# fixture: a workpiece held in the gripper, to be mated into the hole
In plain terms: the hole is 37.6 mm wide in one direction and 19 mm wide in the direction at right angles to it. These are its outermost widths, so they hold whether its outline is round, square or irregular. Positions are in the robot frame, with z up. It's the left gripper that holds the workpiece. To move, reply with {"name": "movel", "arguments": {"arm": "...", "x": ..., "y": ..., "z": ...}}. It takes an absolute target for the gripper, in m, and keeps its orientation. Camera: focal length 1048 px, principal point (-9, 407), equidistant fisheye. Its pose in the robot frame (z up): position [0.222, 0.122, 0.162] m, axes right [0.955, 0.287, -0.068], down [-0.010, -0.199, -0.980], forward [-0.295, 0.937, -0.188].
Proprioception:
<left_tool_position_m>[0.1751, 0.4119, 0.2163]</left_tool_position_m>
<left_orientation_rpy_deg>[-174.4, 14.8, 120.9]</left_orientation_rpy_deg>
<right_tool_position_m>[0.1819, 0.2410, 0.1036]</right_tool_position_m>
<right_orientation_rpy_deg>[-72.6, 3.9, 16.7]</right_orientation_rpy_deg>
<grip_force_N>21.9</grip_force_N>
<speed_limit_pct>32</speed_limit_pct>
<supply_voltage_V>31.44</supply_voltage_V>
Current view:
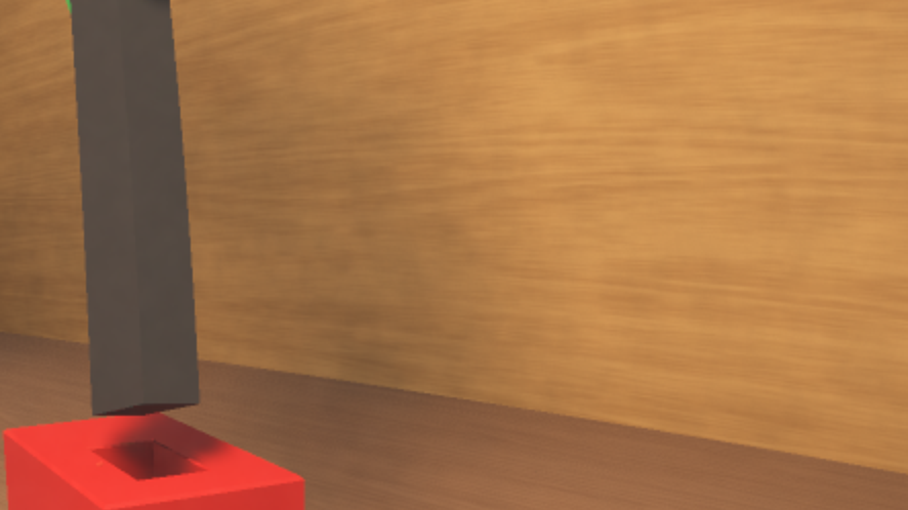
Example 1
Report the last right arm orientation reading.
[-72.6, 3.9, 16.7]

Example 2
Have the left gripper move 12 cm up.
{"name": "movel", "arguments": {"arm": "left", "x": 0.1751, "y": 0.4119, "z": 0.3363}}
